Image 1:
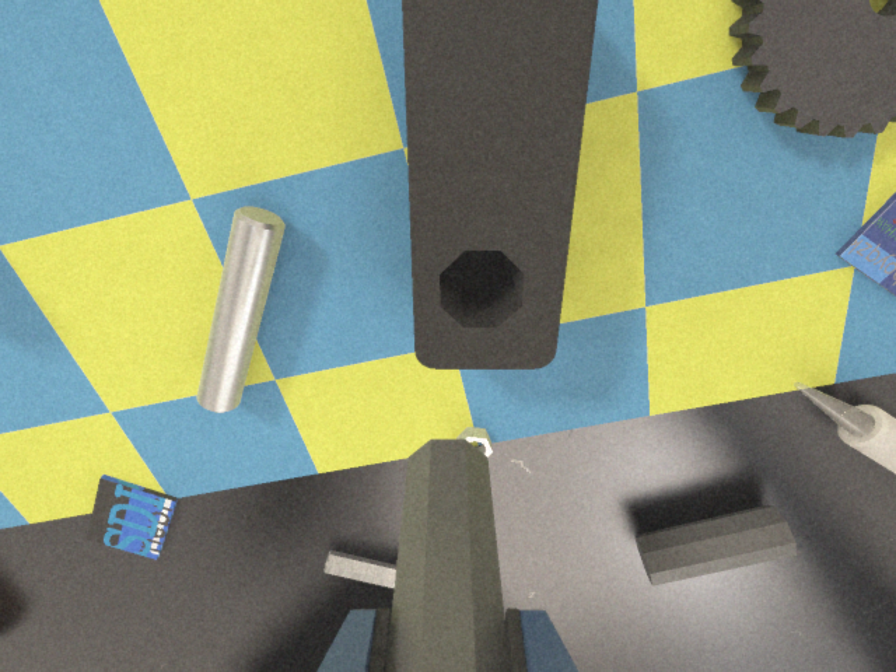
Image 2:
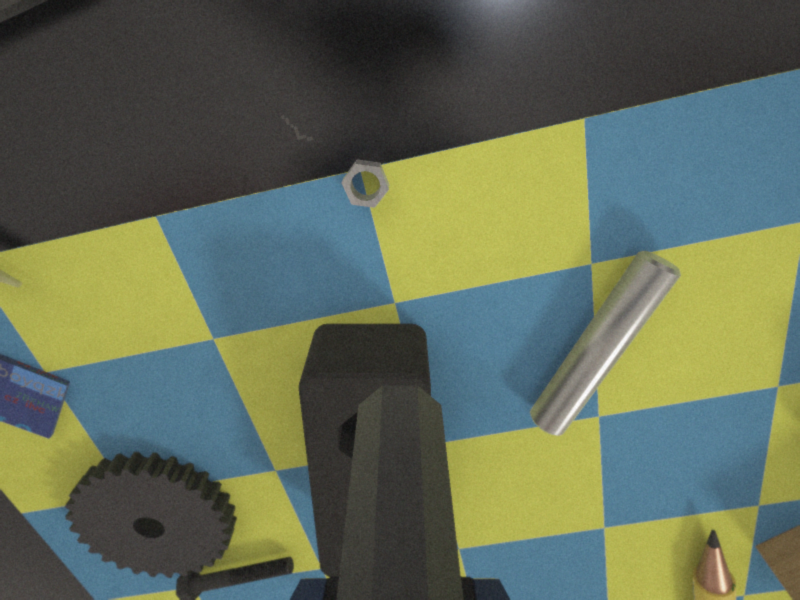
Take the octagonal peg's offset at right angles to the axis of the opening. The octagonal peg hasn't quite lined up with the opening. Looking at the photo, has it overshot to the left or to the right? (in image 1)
It has overshot to the left.
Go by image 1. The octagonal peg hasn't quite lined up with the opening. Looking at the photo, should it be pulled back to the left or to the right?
It should be pulled back to the right.
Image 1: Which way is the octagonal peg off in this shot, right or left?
It's off to the left.
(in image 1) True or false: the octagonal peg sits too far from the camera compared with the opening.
True
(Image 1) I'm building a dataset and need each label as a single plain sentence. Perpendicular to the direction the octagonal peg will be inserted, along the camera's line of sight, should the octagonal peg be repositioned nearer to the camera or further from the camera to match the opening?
It should be repositioned nearer to the camera.
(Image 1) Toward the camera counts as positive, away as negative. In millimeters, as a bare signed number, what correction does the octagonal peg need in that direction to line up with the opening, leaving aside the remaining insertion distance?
27.0
